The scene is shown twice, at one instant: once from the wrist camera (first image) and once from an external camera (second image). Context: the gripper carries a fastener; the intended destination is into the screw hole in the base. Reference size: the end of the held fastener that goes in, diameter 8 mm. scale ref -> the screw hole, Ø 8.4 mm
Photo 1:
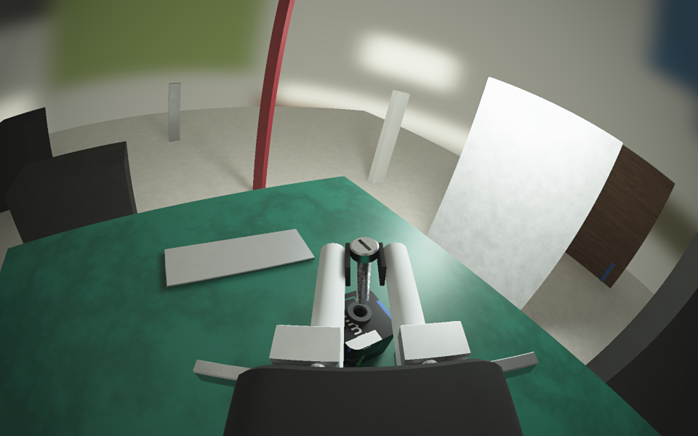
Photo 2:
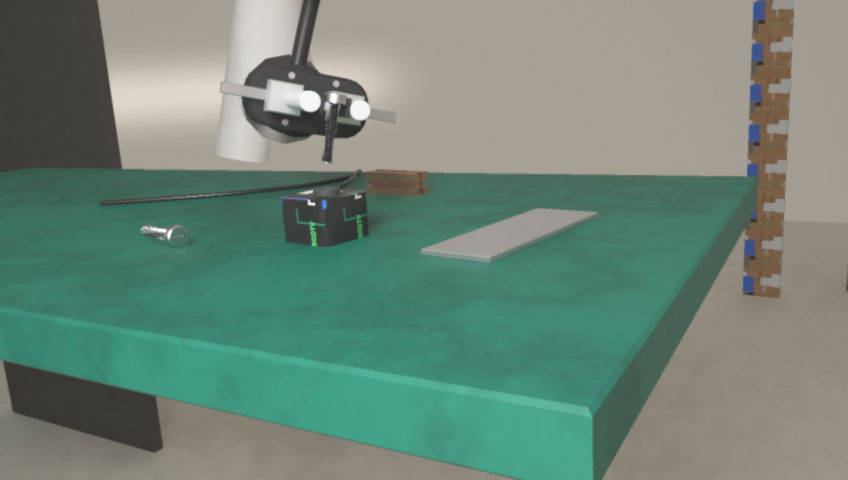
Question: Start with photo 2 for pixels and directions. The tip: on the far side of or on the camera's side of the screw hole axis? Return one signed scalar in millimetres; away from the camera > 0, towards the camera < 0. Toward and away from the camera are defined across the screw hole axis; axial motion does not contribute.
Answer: 5
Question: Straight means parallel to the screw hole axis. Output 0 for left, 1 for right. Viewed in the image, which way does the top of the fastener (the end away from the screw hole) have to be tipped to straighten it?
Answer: 0
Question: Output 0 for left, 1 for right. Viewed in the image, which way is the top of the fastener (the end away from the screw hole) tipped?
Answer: 1
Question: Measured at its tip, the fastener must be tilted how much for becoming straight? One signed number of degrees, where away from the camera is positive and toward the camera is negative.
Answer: +4°
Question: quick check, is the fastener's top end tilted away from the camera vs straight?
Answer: yes
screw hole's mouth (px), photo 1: [359, 311]
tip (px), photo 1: [362, 300]
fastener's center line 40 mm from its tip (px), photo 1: [364, 252]
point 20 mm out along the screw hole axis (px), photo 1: [367, 292]
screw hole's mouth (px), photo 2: [326, 188]
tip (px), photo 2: [326, 162]
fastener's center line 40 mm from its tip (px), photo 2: [335, 102]
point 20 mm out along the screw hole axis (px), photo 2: [323, 157]
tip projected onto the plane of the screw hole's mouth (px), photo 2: [328, 187]
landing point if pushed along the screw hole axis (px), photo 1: [356, 316]
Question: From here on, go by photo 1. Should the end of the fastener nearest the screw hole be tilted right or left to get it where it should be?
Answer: left
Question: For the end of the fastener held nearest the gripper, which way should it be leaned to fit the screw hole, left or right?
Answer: right
